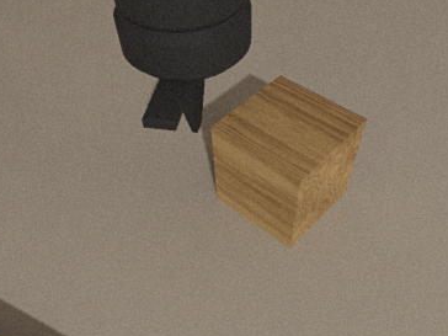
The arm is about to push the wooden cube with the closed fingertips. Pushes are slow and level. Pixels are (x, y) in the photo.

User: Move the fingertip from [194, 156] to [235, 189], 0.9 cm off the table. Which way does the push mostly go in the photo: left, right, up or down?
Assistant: right

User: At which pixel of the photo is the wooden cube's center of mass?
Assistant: [285, 162]

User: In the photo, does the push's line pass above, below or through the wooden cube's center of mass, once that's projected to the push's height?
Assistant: Below it

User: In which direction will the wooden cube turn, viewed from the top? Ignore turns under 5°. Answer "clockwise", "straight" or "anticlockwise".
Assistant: anticlockwise
